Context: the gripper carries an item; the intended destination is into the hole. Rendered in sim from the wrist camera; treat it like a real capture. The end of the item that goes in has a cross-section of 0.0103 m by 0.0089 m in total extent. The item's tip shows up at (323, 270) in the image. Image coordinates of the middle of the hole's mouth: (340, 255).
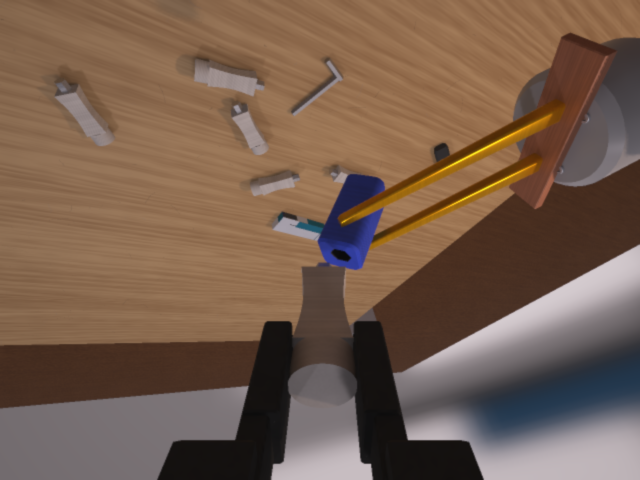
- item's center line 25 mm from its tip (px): (323, 301)
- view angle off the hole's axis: 62°
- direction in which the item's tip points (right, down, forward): [0.00, -0.43, 0.90]
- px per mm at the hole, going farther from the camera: 0.9
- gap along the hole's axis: 10.4 mm
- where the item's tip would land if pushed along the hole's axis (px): (331, 252)
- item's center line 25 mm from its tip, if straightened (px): (303, 317)
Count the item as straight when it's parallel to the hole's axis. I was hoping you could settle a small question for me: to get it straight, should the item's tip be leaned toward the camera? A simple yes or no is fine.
Yes
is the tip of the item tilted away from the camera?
yes
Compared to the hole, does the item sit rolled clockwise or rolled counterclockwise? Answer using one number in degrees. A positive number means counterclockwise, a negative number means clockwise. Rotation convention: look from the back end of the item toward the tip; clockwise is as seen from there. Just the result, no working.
-5
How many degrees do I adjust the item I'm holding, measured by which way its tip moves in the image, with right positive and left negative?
12°
